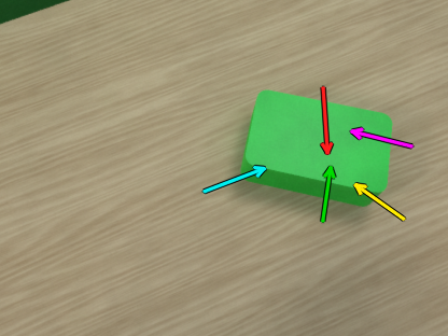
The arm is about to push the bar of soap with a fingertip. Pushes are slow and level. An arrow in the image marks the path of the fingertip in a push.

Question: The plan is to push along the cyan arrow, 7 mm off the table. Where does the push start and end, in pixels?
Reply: From (204, 191) to (264, 168)

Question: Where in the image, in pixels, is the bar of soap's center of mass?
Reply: (314, 147)

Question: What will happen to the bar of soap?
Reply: It slides along with almost no turn.
